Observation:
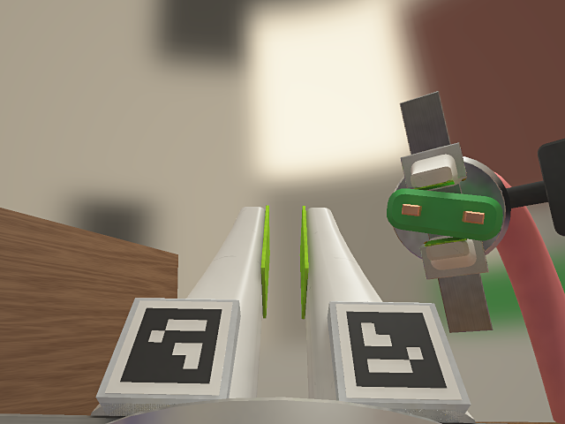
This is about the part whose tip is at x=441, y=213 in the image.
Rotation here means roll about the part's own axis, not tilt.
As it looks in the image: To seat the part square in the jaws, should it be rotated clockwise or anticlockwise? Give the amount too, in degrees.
Anticlockwise, 19°

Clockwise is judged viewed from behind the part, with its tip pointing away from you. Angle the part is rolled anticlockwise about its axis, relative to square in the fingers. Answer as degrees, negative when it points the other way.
19

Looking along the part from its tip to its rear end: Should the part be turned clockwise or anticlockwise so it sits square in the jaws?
Anticlockwise

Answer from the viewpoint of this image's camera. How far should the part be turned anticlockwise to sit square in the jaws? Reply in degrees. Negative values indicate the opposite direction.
19
